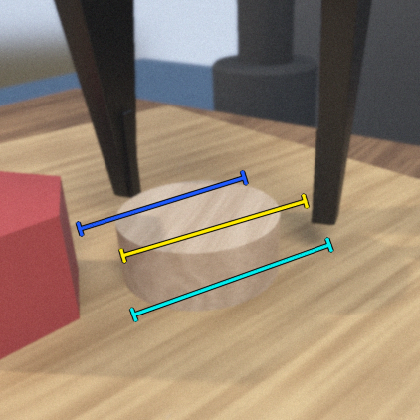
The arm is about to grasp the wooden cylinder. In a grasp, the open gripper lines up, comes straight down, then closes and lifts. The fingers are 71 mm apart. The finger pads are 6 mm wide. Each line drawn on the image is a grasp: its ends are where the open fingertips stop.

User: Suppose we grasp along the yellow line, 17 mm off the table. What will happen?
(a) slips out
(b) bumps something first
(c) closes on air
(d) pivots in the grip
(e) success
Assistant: e
